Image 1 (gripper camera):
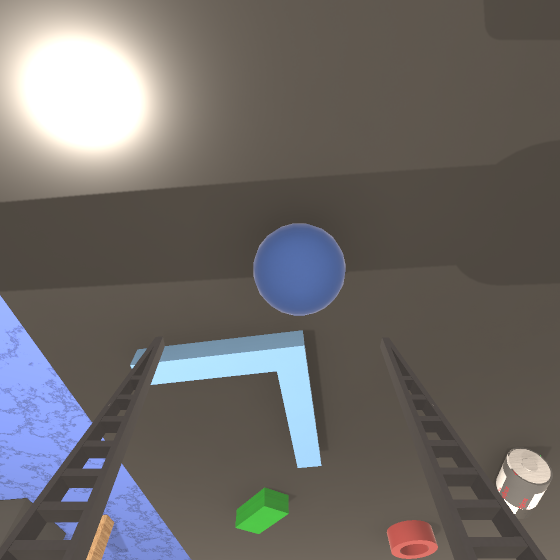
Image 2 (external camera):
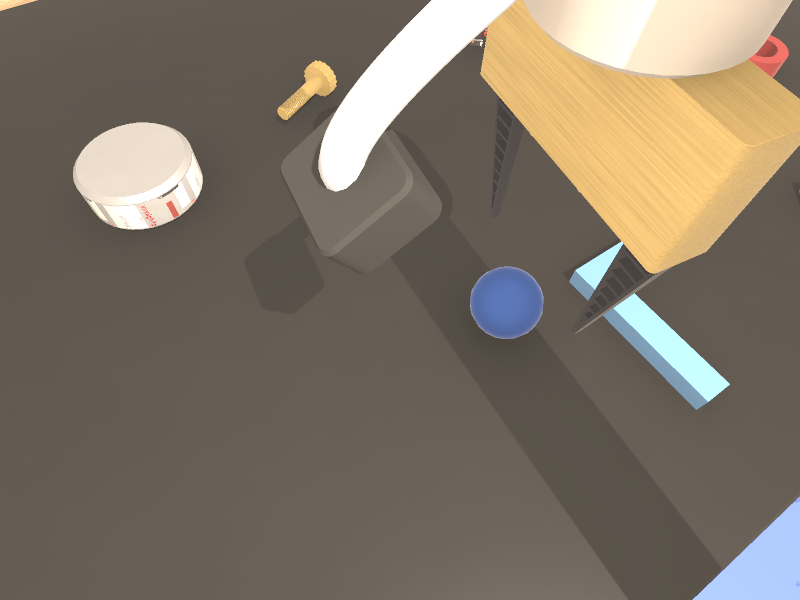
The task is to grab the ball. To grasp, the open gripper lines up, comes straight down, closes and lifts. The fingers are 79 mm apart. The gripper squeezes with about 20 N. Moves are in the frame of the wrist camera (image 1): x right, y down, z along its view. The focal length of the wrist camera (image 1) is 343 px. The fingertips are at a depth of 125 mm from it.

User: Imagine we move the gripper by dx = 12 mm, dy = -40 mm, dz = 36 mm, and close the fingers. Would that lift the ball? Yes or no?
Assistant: No

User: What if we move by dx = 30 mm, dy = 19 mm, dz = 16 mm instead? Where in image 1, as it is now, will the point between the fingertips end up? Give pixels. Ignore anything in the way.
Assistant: [346, 381]

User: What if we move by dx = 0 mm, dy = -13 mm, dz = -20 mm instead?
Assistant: [271, 310]

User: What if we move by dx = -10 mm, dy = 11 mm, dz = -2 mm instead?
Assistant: [244, 372]

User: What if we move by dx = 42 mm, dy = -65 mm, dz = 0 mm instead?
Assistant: [388, 163]
